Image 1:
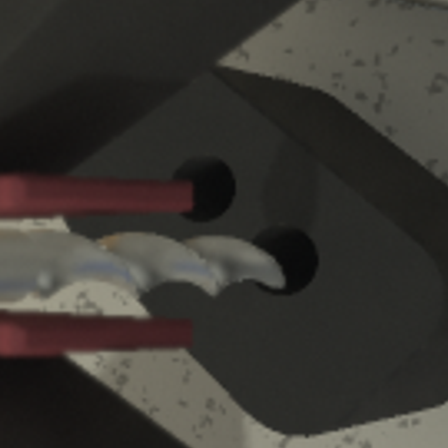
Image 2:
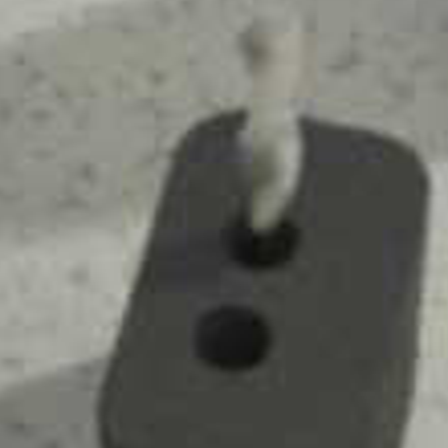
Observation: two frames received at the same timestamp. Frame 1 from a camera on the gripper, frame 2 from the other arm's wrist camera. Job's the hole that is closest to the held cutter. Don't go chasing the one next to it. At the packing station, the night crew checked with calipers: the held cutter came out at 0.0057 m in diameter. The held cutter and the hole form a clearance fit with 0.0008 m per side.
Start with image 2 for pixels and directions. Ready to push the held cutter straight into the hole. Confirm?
Yes. It's lined up and straight, so slide it straight in.
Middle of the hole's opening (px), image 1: [281, 260]
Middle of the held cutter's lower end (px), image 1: [263, 266]
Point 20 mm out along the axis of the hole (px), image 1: [185, 259]
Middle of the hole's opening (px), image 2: [260, 239]
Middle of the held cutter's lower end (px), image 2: [266, 207]
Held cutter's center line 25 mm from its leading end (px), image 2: [267, 20]
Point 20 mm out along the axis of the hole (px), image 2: [261, 96]
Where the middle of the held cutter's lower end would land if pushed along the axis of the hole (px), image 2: [266, 236]
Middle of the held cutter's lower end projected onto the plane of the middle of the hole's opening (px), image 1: [281, 266]
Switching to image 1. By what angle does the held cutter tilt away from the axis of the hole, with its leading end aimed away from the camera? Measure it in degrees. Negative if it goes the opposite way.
0
